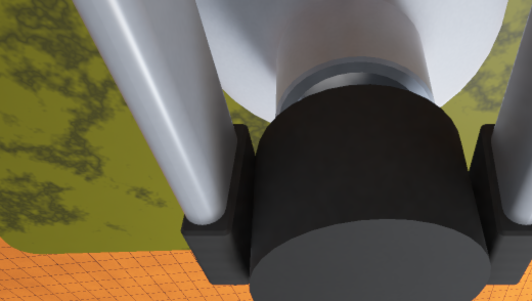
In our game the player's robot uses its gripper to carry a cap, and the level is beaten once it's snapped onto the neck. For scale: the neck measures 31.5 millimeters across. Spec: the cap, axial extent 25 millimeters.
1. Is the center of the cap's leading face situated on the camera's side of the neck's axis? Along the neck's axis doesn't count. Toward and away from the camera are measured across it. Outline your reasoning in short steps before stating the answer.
Leading end at [359, 164], neck at [356, 126]
Gap along the axis ≈ 12.7 mm
Pushed straight on, it lands at [354, 114]
Its miss has a component of 12.1 px towards the camera
Scale that way ≈ 3.82 px/mm
Offset = 12.1 / 3.82 = 3.2 mm
Final answer: Yes
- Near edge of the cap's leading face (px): [352, 83]
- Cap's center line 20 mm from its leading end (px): [368, 261]
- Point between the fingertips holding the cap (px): [364, 231]
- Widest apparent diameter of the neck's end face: 155 px
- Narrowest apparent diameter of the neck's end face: 113 px
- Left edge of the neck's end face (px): [280, 133]
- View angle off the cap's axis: 49°
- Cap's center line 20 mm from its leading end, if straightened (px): [368, 261]
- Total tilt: 0°
